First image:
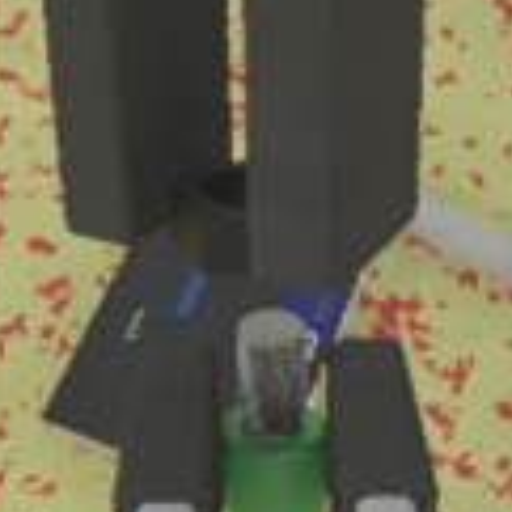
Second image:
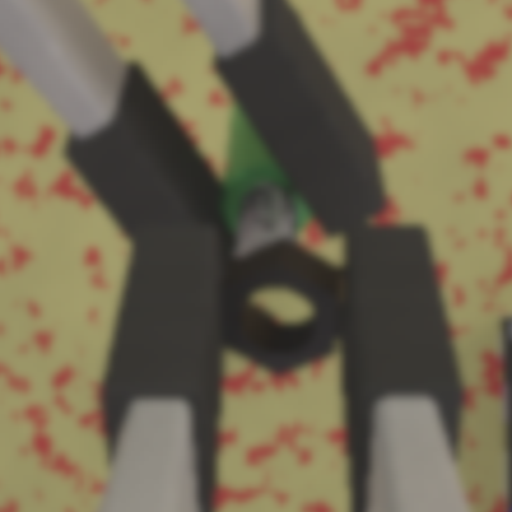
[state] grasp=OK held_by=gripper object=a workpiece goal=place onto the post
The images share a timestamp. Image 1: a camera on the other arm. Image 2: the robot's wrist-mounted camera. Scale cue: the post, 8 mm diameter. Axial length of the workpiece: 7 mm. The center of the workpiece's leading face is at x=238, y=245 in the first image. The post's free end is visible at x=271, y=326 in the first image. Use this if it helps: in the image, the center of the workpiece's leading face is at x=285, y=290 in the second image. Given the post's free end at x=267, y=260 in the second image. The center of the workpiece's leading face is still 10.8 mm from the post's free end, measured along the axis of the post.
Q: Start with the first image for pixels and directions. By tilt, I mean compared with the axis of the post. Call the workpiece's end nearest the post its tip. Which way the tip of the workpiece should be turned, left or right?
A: It should be turned to the right.
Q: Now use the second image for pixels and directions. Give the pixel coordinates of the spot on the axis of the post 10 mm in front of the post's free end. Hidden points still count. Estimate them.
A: x=267, y=306
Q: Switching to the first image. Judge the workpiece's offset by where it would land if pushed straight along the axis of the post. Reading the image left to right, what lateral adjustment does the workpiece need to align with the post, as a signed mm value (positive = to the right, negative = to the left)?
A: +3.2 mm
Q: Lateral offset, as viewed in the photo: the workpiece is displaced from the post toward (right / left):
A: Left
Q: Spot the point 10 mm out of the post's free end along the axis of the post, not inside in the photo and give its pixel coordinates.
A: x=269, y=245
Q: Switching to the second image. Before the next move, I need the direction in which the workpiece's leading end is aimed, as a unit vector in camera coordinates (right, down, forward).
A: [0.13, -0.43, 0.89]
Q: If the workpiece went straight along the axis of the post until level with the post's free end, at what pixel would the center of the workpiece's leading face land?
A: x=284, y=241
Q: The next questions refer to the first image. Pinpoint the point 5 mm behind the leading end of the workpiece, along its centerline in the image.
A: x=241, y=203
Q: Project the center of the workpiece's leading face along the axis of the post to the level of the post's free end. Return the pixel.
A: x=242, y=333
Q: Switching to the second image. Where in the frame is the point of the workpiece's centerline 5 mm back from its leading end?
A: x=280, y=314
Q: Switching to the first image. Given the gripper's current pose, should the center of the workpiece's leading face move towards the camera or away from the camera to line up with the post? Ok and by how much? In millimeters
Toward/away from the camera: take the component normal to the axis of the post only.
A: away, 1.2 mm
